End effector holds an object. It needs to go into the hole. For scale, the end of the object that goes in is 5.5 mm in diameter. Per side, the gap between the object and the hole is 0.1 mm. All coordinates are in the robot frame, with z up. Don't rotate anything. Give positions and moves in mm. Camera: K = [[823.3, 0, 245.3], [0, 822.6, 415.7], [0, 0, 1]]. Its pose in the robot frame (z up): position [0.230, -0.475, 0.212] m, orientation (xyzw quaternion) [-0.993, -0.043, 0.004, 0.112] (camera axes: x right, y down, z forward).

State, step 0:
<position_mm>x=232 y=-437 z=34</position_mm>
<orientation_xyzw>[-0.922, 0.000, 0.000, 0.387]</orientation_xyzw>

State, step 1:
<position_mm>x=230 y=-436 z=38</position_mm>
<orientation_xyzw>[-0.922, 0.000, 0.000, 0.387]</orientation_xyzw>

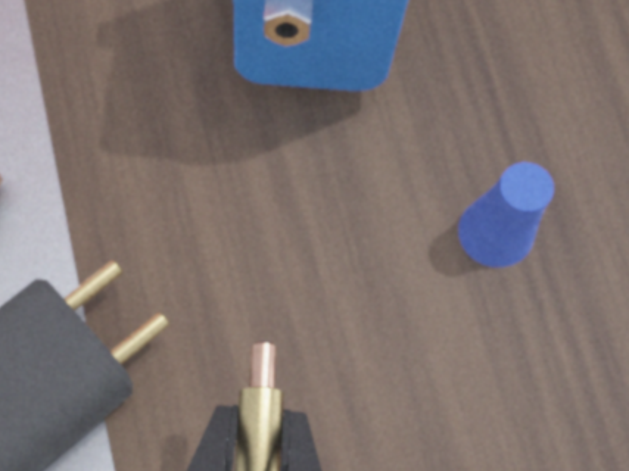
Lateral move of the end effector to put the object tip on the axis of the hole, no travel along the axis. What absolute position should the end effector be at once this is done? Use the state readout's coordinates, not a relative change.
x=229 y=-436 z=38
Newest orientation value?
[-0.922, 0.000, 0.000, 0.387]
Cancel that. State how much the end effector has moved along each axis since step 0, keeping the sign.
x=-2 y=1 z=4
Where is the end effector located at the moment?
x=230 y=-436 z=38
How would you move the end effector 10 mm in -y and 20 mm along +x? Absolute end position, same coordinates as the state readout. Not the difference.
x=250 y=-446 z=38
